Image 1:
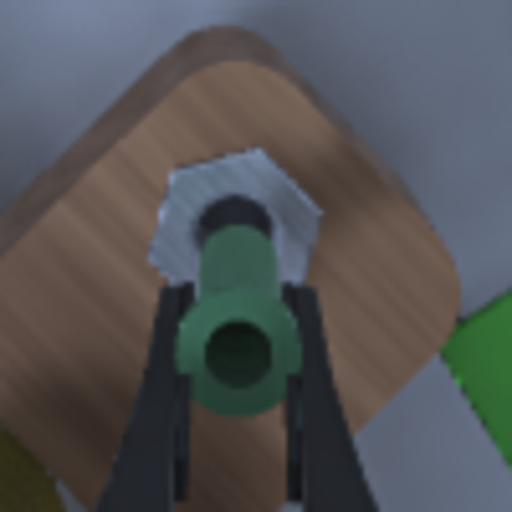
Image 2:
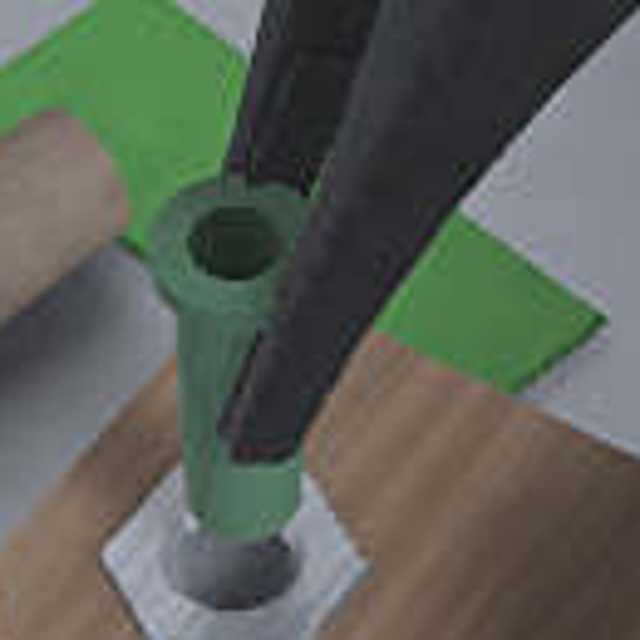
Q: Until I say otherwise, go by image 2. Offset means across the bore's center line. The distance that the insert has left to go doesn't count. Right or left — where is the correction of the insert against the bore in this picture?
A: Left
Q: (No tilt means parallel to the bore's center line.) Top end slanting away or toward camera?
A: toward
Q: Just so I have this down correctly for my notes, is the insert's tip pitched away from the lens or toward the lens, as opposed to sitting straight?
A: Away
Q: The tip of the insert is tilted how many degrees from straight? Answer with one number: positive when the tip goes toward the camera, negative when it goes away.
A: -3°
